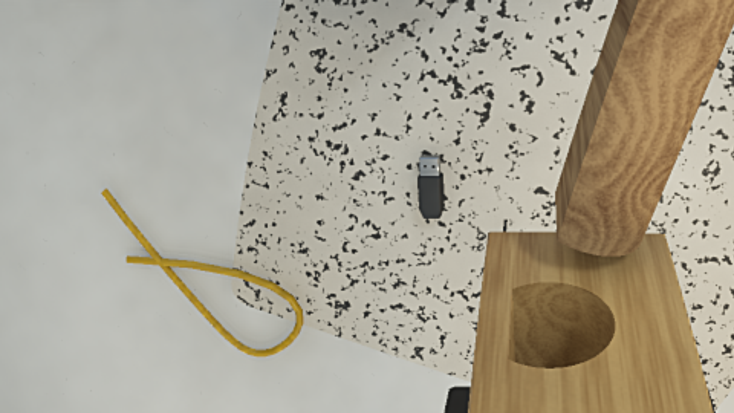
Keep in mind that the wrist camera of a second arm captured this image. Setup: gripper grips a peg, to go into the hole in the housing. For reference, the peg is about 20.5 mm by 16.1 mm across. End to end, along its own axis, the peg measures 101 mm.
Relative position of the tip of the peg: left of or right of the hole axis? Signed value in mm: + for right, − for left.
5.8
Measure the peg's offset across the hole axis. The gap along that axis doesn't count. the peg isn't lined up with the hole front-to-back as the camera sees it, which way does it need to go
forward, toward the camera
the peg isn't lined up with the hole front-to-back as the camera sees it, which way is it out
back, away from the camera
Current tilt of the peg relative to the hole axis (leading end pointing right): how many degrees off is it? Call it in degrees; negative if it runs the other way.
-14
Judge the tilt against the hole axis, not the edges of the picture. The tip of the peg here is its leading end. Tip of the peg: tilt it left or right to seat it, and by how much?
Right by 14°
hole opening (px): (549, 321)
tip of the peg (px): (587, 222)
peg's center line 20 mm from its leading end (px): (623, 123)
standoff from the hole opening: 5.2 mm
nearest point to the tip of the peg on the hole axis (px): (549, 295)
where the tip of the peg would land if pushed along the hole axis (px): (586, 246)
